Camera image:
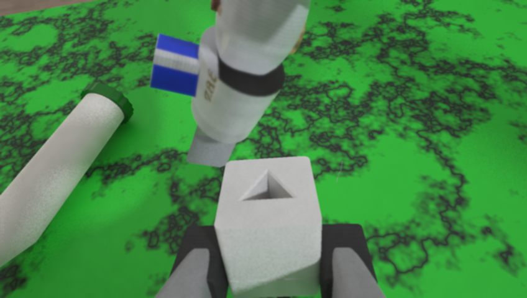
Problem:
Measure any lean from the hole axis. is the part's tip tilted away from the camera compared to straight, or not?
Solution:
yes
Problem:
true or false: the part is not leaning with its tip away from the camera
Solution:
false
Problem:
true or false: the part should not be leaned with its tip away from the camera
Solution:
true
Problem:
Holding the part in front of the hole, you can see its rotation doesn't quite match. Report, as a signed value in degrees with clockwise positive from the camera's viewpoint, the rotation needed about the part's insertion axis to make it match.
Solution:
+10 degrees
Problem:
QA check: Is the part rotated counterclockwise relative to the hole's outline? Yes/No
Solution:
Yes
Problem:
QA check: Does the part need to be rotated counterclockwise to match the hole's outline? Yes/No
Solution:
No
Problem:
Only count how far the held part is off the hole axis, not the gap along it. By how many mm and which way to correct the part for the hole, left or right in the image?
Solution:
13 mm right
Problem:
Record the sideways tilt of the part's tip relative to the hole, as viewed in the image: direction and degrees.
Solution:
Left, 24°
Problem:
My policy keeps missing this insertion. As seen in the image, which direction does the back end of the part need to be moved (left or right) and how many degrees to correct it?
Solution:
Left, 24 degrees
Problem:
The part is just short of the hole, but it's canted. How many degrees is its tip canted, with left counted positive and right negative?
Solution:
+24°
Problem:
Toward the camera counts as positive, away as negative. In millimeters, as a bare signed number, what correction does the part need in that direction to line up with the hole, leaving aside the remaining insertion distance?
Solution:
10
